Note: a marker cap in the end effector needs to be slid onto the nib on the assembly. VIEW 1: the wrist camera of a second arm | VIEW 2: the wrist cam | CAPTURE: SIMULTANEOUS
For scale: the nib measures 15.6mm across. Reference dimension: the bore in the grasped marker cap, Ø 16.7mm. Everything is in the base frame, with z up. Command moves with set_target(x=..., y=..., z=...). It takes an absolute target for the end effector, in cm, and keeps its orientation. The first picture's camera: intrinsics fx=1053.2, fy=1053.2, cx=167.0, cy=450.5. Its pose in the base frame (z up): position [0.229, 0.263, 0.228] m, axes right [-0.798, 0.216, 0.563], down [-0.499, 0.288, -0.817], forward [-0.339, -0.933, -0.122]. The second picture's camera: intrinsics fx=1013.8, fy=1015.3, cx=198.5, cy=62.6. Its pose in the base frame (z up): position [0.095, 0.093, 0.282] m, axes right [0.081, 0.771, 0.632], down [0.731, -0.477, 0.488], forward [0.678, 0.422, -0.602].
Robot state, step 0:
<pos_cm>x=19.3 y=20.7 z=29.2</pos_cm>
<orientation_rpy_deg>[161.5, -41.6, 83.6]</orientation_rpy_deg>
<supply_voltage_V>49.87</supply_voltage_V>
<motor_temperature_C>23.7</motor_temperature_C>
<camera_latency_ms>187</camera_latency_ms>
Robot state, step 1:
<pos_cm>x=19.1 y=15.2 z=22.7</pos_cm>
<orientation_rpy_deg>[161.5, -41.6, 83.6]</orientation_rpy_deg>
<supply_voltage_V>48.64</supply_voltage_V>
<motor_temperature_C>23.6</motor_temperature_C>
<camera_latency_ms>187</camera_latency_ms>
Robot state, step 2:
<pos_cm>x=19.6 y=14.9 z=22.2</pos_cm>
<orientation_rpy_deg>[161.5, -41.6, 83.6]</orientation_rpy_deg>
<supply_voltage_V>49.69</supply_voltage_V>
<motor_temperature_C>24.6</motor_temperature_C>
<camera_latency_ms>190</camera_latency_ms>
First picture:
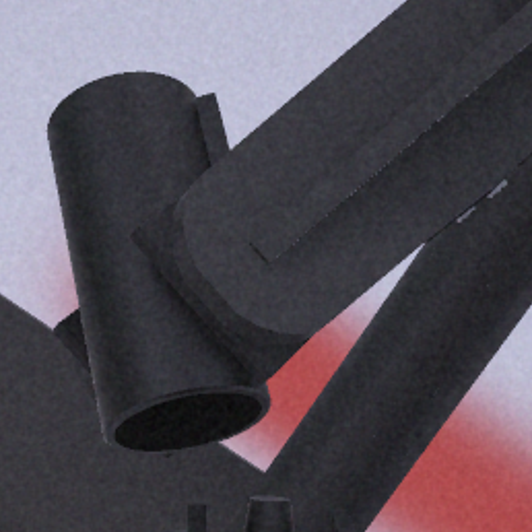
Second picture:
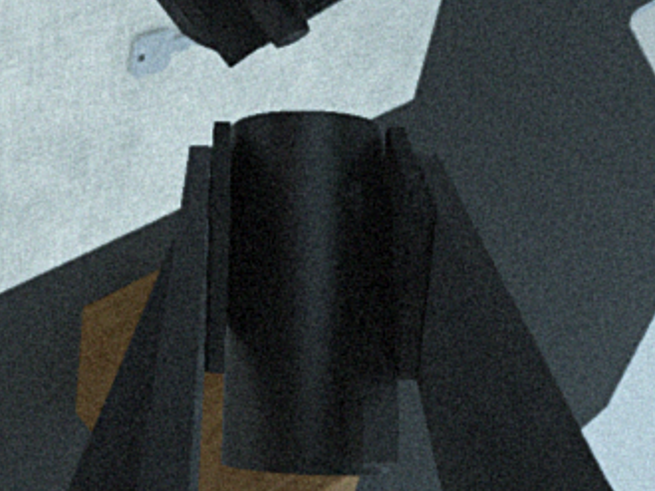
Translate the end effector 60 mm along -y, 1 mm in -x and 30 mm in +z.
set_target(x=19.5, y=8.9, z=25.2)
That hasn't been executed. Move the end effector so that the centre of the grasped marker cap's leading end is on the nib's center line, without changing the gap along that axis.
set_target(x=18.7, y=14.7, z=22.7)
